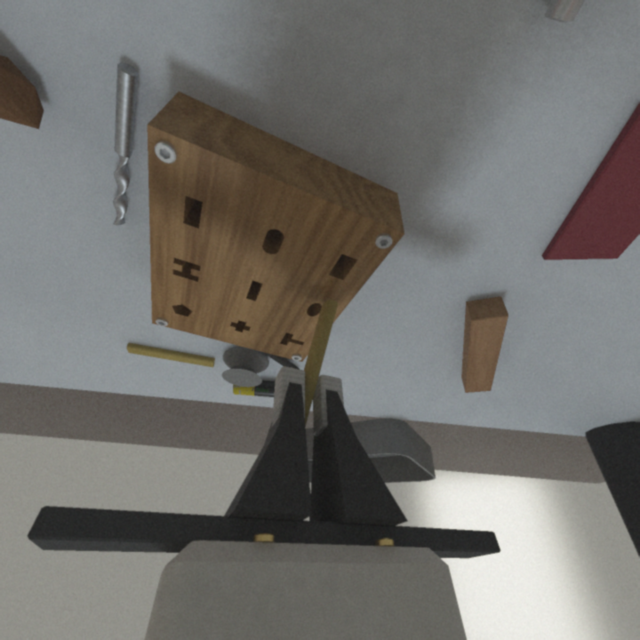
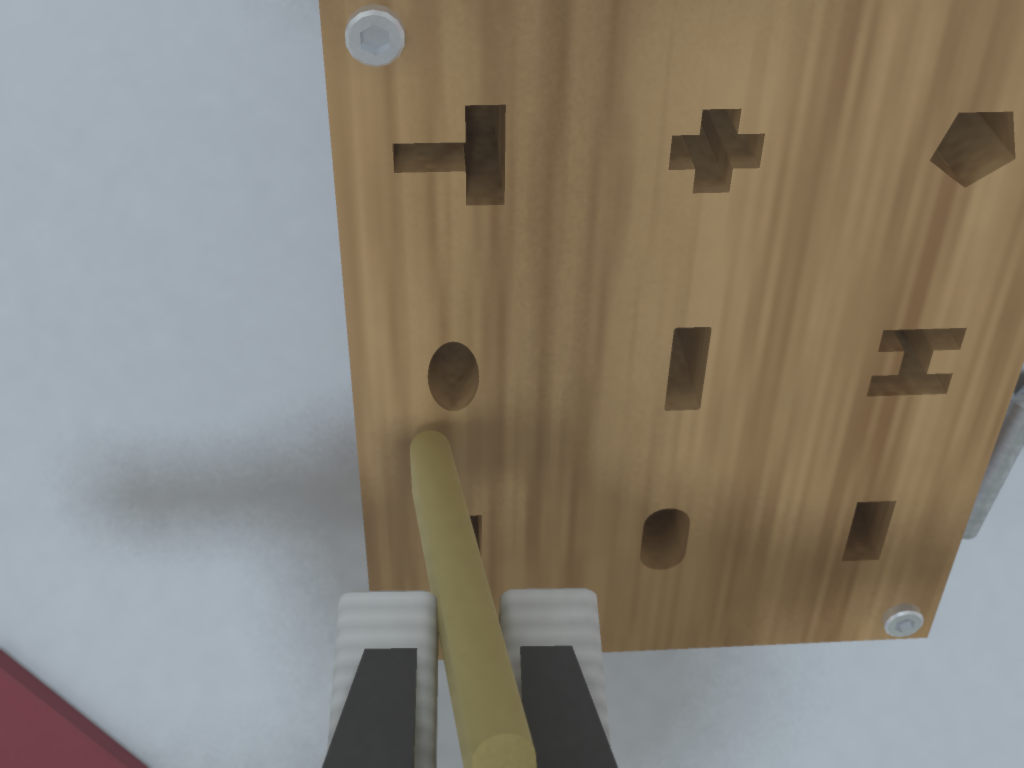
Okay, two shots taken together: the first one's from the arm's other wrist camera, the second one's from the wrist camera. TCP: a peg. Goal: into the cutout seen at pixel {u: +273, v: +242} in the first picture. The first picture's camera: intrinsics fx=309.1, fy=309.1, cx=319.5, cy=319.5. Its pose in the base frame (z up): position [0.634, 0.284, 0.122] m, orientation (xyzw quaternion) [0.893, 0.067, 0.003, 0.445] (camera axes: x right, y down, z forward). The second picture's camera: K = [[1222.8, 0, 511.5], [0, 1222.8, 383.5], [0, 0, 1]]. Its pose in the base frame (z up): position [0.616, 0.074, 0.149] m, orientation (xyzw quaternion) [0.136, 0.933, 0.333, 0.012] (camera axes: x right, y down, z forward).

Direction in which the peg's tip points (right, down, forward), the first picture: [0.26, -0.90, 0.36]
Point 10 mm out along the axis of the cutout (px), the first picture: (268, 259)
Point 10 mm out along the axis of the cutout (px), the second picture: (676, 592)
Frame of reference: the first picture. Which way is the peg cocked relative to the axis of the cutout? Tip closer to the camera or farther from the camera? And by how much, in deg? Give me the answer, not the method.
16.8° closer
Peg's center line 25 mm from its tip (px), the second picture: (451, 560)
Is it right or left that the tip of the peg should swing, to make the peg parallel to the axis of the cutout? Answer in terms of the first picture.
Left
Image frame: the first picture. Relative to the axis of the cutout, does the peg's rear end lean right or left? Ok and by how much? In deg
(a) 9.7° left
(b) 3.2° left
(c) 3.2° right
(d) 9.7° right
a
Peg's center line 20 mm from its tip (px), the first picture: (318, 345)
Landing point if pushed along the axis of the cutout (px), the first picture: (330, 297)
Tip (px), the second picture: (431, 469)
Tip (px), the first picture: (330, 304)
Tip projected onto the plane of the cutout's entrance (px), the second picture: (430, 448)
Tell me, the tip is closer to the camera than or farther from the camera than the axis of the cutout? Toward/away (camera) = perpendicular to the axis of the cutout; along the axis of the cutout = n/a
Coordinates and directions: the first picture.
Farther
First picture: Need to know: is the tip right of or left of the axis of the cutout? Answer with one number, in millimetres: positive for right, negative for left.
26.7
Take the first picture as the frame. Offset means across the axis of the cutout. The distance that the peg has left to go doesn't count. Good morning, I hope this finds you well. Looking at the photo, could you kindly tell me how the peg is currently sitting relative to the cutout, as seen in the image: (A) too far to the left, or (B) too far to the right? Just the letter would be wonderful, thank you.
B
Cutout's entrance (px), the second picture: (664, 539)
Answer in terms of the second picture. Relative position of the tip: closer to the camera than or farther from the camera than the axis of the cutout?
Closer
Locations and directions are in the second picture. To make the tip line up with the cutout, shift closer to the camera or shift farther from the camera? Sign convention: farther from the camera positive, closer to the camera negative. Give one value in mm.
23.4
